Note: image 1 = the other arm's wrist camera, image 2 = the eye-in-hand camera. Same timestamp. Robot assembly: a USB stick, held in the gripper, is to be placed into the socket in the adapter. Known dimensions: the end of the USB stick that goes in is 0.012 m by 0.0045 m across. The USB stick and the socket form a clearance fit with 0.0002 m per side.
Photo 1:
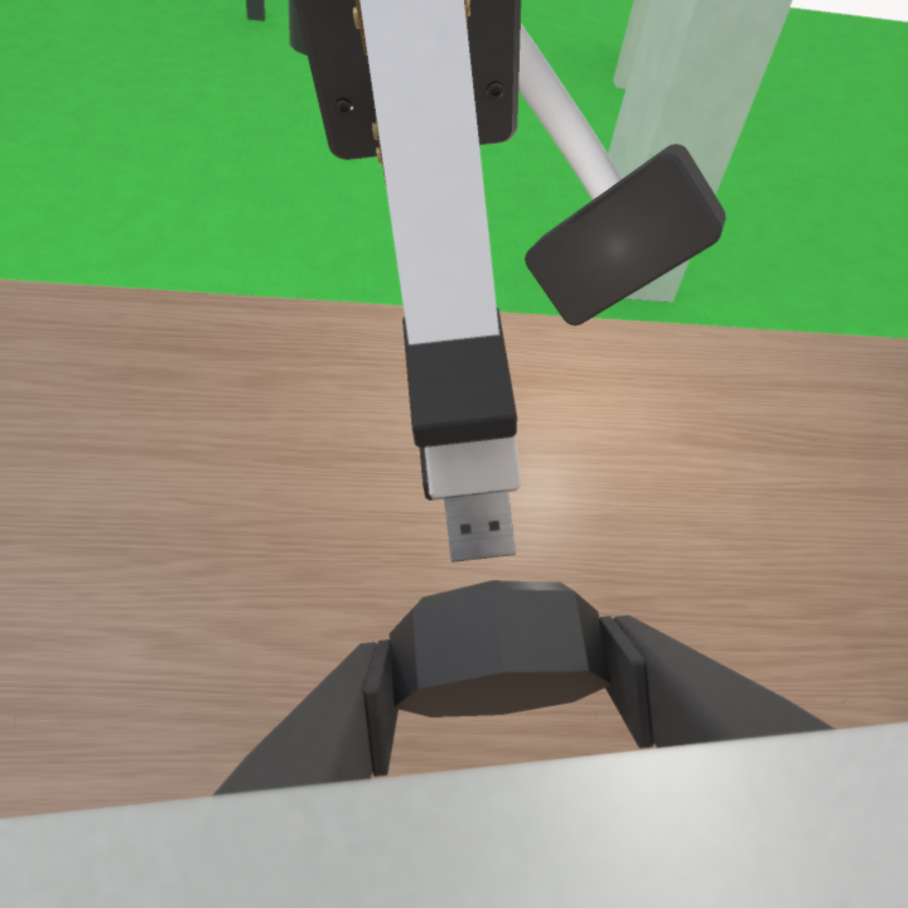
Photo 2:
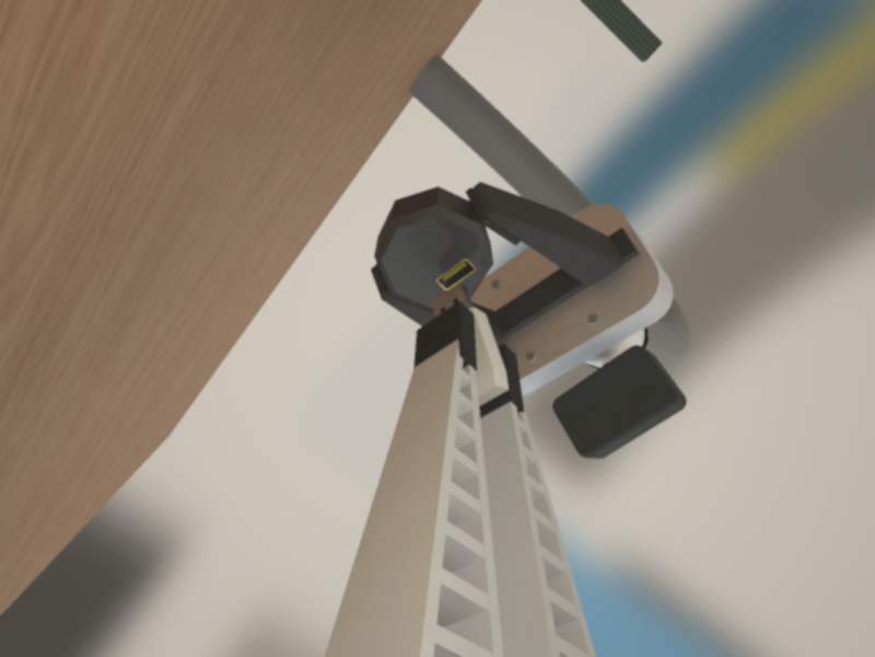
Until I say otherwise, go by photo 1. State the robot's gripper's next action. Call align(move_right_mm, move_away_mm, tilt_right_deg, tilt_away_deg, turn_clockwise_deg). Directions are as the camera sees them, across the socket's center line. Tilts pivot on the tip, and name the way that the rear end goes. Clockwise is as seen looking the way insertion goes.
align(3.5, 0.6, 0, 21, 0)
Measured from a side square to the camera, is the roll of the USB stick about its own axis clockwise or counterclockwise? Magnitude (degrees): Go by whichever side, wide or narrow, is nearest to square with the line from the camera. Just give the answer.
2° counterclockwise
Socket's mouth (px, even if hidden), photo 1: (507, 595)
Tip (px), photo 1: (483, 558)
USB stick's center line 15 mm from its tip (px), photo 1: (473, 478)
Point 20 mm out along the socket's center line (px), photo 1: (493, 496)
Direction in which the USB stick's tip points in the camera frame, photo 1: [0.11, 0.99, -0.13]
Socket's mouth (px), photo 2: (456, 274)
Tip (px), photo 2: (449, 294)
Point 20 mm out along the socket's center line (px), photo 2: (457, 311)
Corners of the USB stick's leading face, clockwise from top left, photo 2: (430, 301), (459, 281), (467, 286), (439, 306)
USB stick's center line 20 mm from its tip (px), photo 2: (465, 344)
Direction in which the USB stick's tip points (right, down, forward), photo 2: [-0.23, -0.80, 0.55]
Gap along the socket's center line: 7.4 mm
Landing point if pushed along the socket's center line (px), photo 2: (448, 281)
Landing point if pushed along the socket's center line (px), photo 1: (487, 596)
